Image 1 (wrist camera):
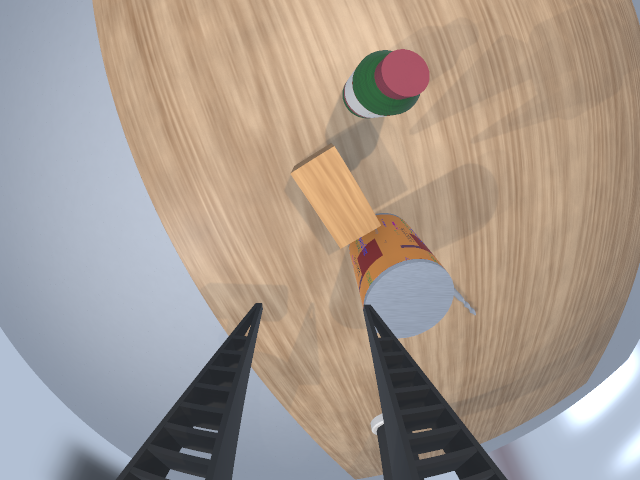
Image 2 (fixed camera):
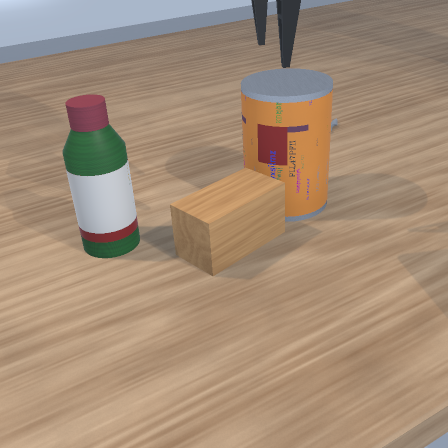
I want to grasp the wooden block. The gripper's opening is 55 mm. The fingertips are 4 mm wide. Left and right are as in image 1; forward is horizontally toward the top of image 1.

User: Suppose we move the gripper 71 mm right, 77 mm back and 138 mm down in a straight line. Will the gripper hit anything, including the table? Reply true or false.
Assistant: true
